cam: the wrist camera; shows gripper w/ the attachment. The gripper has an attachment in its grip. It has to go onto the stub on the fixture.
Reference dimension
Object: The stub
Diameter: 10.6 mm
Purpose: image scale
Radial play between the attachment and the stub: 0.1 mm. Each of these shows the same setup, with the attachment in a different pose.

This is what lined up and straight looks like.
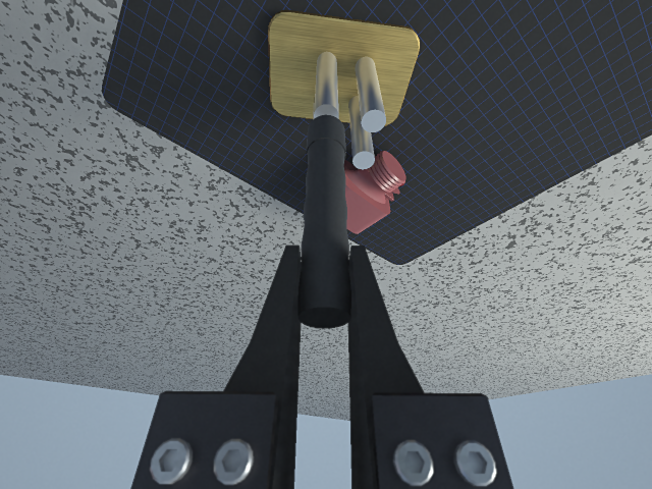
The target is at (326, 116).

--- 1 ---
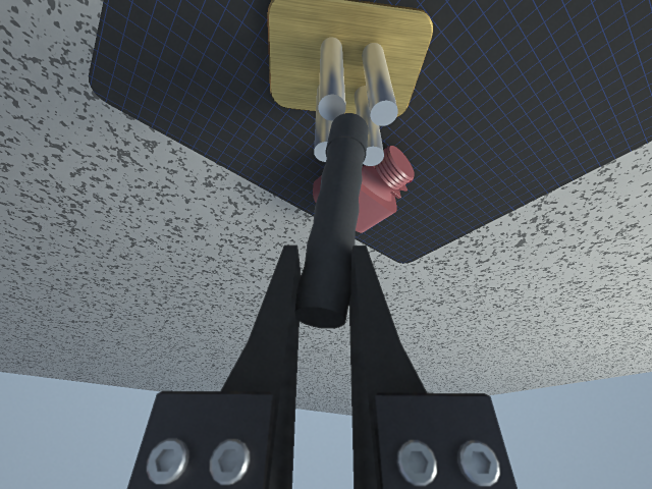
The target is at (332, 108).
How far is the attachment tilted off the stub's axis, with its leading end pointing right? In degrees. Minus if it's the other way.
+7
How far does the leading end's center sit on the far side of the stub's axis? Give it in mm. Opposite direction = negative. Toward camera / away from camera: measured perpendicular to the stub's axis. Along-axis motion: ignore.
+8
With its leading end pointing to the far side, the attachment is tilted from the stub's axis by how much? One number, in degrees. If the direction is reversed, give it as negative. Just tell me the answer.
+1
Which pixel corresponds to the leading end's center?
(349, 130)
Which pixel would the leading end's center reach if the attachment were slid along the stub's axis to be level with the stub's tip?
(349, 125)
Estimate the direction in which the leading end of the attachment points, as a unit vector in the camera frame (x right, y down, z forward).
[0.14, -0.80, 0.59]
